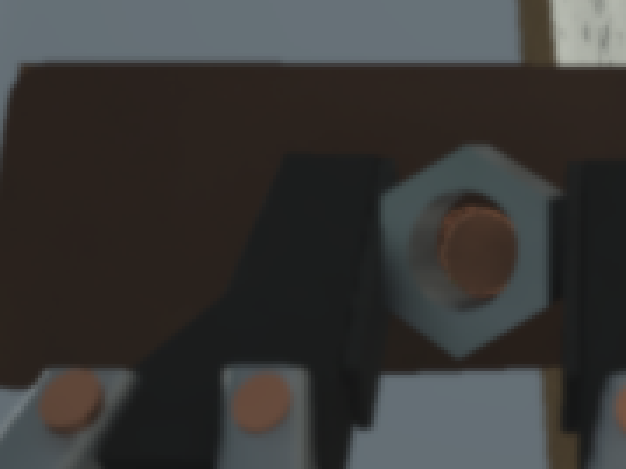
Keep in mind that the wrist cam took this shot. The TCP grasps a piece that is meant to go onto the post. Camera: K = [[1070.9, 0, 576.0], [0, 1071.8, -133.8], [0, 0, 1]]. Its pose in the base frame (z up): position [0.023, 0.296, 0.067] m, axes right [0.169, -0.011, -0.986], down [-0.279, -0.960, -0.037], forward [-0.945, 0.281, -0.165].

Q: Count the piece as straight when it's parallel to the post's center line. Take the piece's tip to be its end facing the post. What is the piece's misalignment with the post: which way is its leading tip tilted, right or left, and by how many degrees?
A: Right, 21 degrees
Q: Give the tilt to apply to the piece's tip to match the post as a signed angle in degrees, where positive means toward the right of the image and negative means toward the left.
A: -21°
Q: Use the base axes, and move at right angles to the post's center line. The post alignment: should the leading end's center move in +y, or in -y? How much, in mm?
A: 2 mm -y
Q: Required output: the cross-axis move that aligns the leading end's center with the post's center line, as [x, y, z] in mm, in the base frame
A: [0.0, -2.4, -1.6]
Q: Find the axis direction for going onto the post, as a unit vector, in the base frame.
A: [-1.00, 0.00, 0.00]
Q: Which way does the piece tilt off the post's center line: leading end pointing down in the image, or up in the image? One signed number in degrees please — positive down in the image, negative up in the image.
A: -1
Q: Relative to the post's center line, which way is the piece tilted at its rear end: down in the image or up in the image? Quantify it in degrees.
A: 1 degree down
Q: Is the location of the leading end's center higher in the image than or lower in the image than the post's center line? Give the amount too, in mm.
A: 2 mm higher
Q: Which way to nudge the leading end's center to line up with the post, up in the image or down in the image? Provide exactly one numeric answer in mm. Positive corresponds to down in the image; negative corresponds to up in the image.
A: 2
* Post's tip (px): (482, 252)
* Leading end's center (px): (487, 242)
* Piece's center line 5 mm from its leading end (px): (473, 246)
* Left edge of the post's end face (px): (442, 253)
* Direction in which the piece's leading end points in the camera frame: [0.20, 0.26, 0.95]
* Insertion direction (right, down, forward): [-0.17, 0.28, 0.95]
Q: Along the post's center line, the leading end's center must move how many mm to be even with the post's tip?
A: Can't tell exactly from nearly end-on: probably 16 to 31 mm. A side view would help.
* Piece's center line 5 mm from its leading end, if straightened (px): (492, 245)
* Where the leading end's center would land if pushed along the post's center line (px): (469, 231)
